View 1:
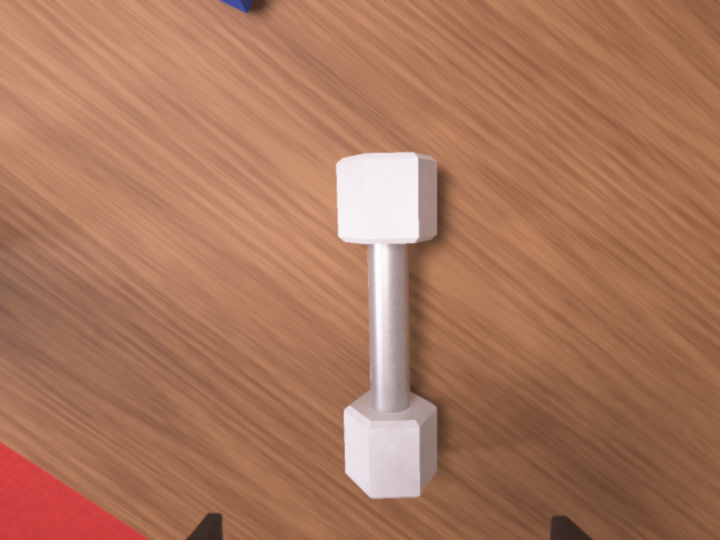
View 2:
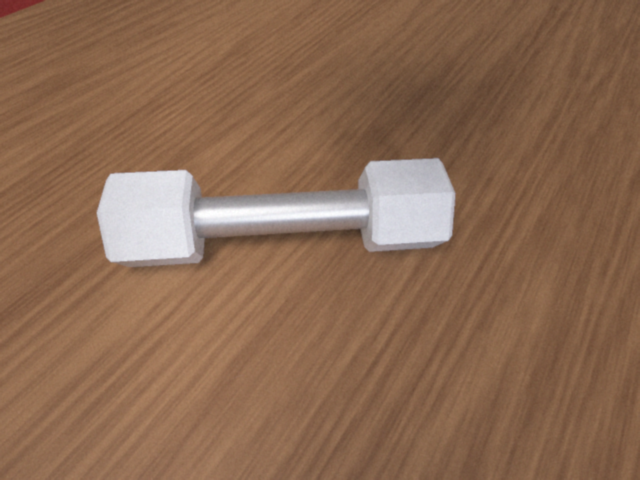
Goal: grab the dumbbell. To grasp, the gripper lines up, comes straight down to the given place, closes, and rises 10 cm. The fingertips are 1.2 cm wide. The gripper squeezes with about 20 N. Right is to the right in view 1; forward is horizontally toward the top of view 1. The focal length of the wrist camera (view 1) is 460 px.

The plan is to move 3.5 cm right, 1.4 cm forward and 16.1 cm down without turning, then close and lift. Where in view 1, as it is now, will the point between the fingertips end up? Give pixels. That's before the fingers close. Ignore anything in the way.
(426, 323)

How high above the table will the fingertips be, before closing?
2.0 cm

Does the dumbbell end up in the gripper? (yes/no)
yes

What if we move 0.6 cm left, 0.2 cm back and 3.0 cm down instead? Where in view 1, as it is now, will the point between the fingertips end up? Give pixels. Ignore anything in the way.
(363, 473)

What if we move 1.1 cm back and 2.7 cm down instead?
(381, 503)

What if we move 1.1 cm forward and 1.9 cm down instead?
(383, 454)
